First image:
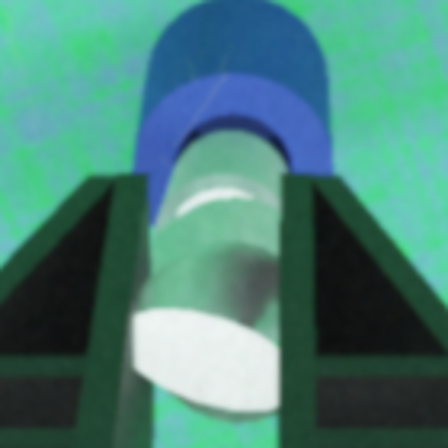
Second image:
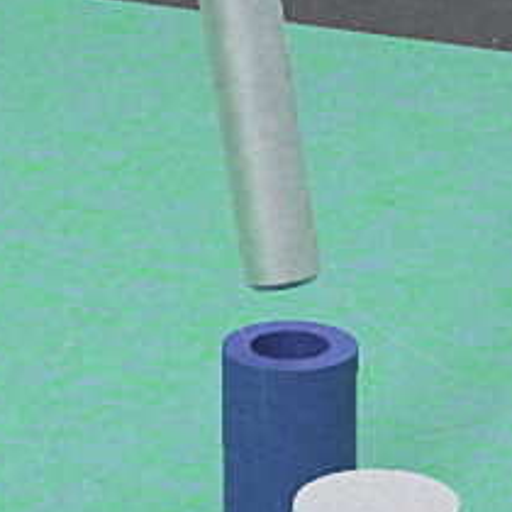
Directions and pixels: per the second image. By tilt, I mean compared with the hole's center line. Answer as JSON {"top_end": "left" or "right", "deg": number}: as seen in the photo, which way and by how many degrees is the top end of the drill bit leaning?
{"top_end": "left", "deg": 8.8}
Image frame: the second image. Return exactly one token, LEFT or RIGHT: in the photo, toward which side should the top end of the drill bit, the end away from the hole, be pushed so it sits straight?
RIGHT
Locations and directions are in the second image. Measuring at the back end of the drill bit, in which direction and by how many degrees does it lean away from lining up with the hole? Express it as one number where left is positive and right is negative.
+8.8°
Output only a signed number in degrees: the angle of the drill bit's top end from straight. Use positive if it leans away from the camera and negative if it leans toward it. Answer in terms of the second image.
9.7
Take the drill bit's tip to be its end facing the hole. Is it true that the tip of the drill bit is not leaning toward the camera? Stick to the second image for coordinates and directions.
No
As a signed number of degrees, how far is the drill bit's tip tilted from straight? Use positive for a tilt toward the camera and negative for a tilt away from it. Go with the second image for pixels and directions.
+9.7°
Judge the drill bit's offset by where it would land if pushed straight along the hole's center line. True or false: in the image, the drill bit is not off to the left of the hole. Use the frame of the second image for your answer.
False
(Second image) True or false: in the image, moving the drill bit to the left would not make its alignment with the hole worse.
False
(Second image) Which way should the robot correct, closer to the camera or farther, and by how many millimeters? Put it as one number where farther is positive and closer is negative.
-0.7 mm
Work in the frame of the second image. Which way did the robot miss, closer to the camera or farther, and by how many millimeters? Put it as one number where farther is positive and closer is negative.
+0.7 mm
